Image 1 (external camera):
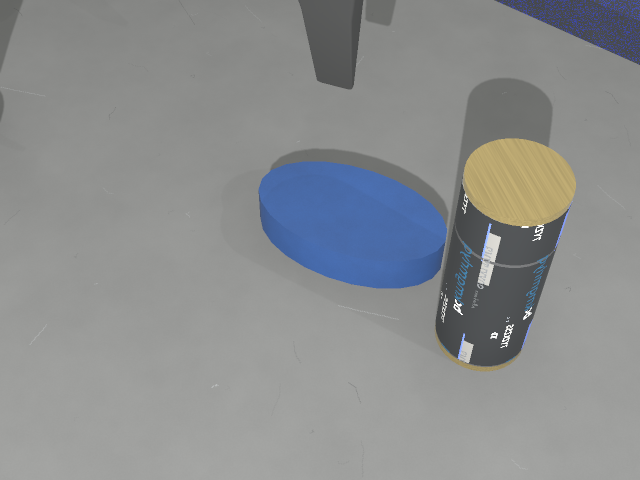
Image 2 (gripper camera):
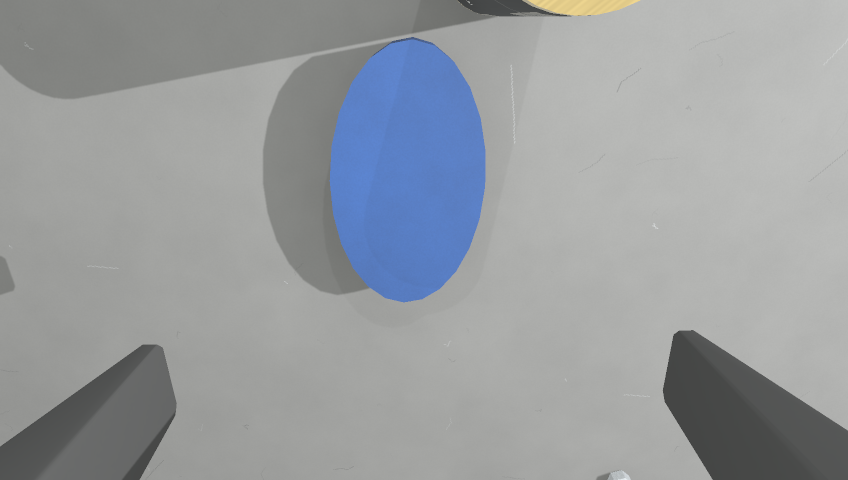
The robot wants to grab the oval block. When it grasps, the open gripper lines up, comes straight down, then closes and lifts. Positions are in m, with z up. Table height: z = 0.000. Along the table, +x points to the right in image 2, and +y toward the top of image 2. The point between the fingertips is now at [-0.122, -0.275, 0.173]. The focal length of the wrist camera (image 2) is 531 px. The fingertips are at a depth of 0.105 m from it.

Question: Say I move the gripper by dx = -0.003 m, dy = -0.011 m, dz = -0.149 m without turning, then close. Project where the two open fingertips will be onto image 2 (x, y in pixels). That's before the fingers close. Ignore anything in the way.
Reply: [302, 193] and [514, 189]

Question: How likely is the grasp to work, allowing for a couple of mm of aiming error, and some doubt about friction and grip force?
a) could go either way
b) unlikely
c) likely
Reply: c

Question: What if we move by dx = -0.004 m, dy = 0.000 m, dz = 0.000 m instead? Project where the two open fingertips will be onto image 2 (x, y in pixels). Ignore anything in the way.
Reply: [151, 376] and [649, 363]

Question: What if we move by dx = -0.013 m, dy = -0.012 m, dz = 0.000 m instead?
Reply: [114, 426] and [592, 412]
